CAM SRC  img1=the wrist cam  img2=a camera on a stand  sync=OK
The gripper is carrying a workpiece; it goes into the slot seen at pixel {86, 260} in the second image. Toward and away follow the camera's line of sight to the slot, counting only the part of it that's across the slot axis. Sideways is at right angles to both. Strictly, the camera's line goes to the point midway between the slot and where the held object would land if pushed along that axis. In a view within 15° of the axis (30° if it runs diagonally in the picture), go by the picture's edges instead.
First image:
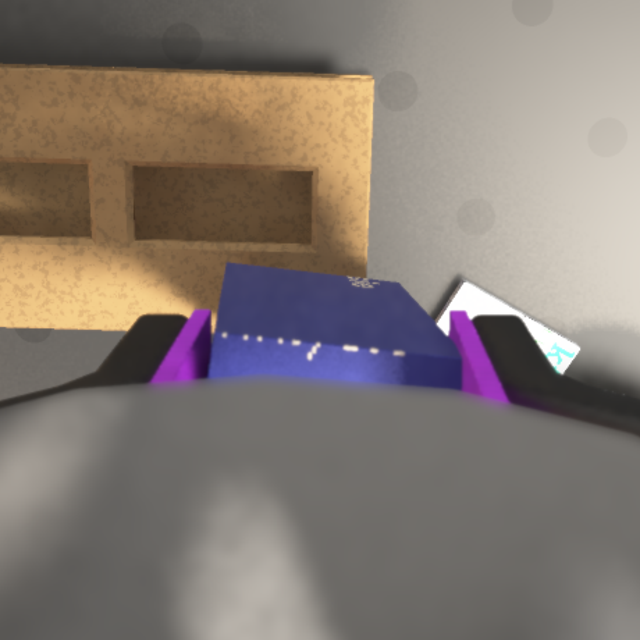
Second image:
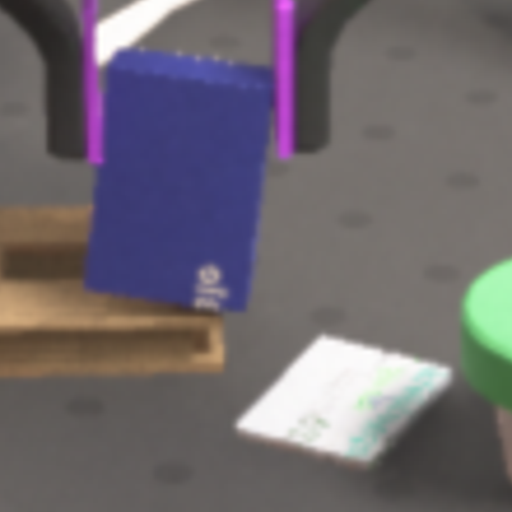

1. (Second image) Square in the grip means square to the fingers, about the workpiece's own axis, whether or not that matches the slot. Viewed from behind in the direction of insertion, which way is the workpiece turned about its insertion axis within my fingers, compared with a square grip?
Clockwise
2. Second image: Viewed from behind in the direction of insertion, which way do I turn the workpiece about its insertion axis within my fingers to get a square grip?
Anticlockwise
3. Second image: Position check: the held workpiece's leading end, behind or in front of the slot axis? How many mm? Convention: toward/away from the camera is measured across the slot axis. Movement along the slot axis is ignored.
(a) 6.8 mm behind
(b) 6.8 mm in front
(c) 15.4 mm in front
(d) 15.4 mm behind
c
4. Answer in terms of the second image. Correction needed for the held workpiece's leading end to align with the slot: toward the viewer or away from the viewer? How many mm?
15.4 mm away
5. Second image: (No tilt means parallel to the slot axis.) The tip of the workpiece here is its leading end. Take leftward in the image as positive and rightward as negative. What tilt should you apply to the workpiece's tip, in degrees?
-7°
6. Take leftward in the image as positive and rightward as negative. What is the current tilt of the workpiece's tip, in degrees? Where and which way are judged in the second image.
7°
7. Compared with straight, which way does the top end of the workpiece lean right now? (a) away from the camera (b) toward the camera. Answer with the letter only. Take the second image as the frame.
a
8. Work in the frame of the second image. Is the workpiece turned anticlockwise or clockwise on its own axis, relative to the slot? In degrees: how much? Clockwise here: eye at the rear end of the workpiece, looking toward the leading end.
7° clockwise
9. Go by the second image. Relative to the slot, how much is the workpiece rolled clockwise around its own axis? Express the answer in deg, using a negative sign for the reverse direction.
7
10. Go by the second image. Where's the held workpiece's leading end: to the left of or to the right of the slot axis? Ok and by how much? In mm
13.7 mm right
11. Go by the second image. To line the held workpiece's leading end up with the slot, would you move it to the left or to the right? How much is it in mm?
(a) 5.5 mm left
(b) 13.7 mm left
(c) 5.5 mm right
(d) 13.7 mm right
b
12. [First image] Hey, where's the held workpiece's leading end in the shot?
(309, 307)
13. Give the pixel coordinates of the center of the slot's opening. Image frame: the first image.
(221, 207)
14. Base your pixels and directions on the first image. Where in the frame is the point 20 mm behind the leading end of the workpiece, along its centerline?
(320, 344)
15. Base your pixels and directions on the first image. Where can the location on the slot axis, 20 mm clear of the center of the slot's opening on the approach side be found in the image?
(196, 243)
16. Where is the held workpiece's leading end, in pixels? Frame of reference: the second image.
(168, 289)
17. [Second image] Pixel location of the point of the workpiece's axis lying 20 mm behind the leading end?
(180, 178)
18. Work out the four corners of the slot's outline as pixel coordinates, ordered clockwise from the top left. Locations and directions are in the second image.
(7, 245), (167, 242), (168, 275), (4, 278)
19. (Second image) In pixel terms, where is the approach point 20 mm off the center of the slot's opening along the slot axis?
(83, 156)
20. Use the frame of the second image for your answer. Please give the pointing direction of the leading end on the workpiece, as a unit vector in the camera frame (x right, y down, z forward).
[-0.11, 0.91, 0.41]
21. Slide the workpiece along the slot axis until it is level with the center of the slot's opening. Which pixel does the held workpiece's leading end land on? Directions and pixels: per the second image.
(168, 302)
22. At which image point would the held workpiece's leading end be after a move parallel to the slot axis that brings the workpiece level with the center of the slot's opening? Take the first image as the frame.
(309, 301)
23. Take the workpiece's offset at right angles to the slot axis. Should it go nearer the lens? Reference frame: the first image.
Yes
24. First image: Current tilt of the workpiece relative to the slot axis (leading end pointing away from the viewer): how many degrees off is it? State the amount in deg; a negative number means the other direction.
9
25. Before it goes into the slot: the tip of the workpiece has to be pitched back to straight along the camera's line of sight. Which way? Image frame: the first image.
Toward the lens
